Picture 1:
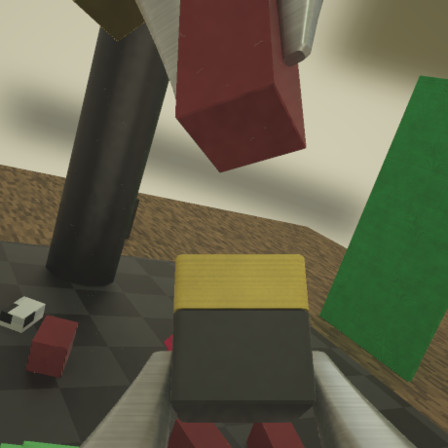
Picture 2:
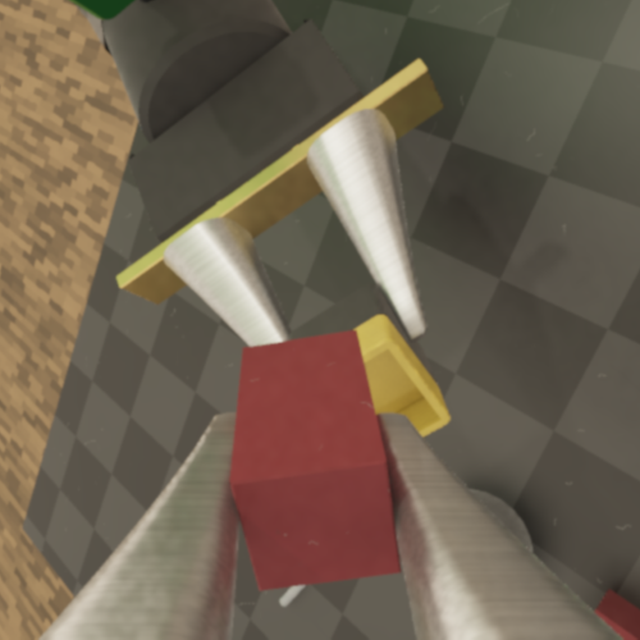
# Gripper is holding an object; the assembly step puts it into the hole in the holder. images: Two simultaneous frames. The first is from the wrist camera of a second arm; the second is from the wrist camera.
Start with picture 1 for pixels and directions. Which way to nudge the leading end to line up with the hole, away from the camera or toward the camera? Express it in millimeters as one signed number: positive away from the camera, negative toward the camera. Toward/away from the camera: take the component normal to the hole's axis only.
32
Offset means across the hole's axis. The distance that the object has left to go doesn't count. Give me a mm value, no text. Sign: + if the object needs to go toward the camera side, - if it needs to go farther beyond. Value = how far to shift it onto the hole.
-32
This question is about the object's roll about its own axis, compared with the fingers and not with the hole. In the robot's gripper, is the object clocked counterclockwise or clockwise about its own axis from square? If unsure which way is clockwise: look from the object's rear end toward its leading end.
counterclockwise
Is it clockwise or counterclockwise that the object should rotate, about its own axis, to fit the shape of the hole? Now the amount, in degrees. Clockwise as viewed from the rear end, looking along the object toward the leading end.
counterclockwise, 25.8 deg
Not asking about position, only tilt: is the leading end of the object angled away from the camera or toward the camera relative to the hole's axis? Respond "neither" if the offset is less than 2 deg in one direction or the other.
neither
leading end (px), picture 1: (243, 134)
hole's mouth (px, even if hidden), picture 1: (237, 279)
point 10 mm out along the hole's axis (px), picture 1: (236, 248)
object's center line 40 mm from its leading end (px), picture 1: (240, 22)
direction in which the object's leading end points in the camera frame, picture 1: [0.00, 0.91, -0.42]
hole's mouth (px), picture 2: (371, 410)
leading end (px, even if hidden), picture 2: (308, 385)
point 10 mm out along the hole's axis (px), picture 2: (376, 432)
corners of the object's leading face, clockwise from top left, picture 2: (245, 347), (354, 330), (368, 420), (265, 435)
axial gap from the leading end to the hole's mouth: 26 mm
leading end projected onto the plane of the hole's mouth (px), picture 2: (304, 330)
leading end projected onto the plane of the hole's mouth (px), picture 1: (246, 224)
